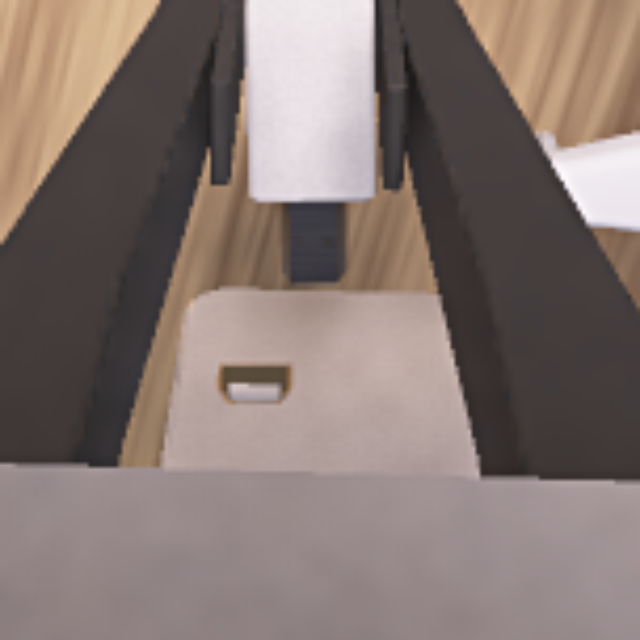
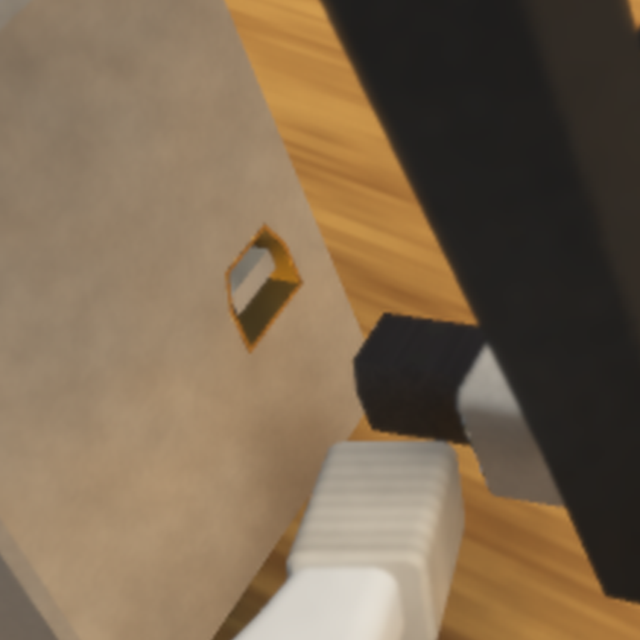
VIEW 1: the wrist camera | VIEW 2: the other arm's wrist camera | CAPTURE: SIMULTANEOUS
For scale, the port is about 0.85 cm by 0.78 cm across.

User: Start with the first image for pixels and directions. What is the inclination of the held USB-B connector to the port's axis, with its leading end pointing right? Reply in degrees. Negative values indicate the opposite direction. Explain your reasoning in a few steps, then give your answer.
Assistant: Leading end at [314, 269]
30 mm back along its center line: [310, 39]
If it were straight, that would be at [321, 39]
The difference has a component of 10.5 px left
At about 8.58 px/mm, that's 10.5 / 8.58 = 1.2 mm
Its rear end leans asin(1.2 / 30) = 2° that way, so its leading end points right
=> +2
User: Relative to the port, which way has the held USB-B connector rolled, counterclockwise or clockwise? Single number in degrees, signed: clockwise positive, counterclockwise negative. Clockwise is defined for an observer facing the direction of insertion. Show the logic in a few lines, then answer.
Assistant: Across its leading end, its midline runs from [281, 269] to [347, 269]
Matched to the port, that would run from [281, 269] to [347, 269]
So it's rolled about 0°
=> 0
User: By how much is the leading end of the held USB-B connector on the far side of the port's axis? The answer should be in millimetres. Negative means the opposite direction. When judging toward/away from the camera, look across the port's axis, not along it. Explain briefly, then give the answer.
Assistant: The first image: leading end at [314, 269], port at [254, 383]
The second image: leading end at [378, 366], port at [261, 283]
Let g be the gap along the axis, d the offset away from the first image's camera, and s the offset to the right in the first image
s ≈ 7.1 mm
In the first image it looks 13.4 mm out along the axis: 0.84 g + 0.55 d - 0.01 s = 13.4
In the second image it looks 5.1 mm across the axis (down is positive): 0.65 d + 0.76 s = 5.1
Solving: g = 16.3 mm, d = -0.5 mm
=> -0.5
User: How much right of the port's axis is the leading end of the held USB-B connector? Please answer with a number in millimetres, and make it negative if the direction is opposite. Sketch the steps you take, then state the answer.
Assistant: Leading end at [314, 269], port at [254, 383]
Gap along the axis ≈ 16.4 mm
Pushed straight in, it lands at [311, 386]
Its miss has a component of 56.9 px right
Scale that way ≈ 8.01 px/mm
Offset = 56.9 / 8.01 = 7.1 mm
=> +7.1
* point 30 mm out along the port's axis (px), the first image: [258, 165]
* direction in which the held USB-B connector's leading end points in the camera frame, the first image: [0.02, 0.96, 0.29]
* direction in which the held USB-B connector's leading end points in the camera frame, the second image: [-0.95, -0.12, 0.30]
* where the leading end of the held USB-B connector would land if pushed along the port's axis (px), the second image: [216, 336]
